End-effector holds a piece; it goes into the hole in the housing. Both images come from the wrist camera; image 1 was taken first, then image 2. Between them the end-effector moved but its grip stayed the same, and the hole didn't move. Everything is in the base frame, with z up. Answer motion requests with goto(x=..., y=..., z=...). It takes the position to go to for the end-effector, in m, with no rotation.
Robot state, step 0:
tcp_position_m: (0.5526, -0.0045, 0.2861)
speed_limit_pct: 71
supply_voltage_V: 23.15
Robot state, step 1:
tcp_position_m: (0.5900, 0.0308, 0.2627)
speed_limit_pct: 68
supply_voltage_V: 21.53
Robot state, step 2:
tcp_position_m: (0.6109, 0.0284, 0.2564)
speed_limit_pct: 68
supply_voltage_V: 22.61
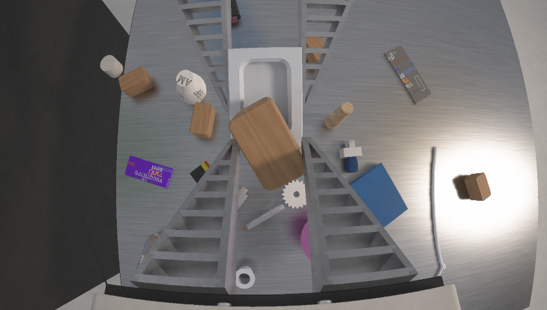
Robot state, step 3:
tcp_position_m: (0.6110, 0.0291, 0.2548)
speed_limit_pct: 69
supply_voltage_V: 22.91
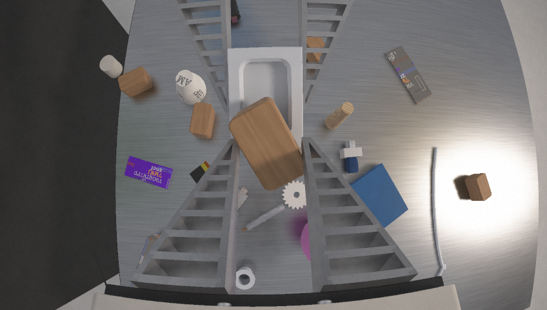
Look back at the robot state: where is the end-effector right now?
(0.6110, 0.0291, 0.2548)
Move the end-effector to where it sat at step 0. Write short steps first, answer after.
Now at (0.6110, 0.0291, 0.2548)
Move by (-0.0584, -0.0336, 0.0313)
x: 0.6110 - 0.0584 = 0.5526
y: 0.0291 - 0.0336 = -0.0045
z: 0.2548 + 0.0313 = 0.2861
Answer: goto(x=0.5526, y=-0.0045, z=0.2861)
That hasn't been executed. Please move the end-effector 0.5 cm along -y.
goto(x=0.6110, y=0.0241, z=0.2548)
